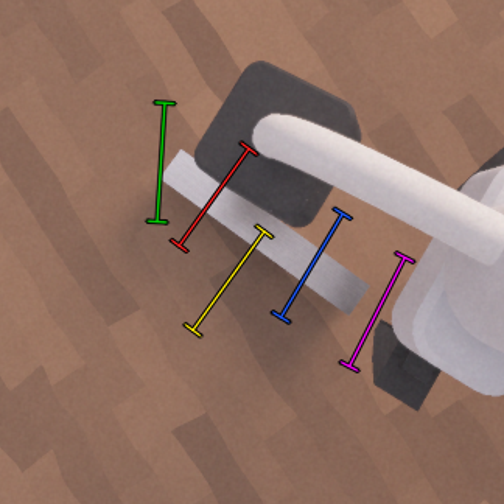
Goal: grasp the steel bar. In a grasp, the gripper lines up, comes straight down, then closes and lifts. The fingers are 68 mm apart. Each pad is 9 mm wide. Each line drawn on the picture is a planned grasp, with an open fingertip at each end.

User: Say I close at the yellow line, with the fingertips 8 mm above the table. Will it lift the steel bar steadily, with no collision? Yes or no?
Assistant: No
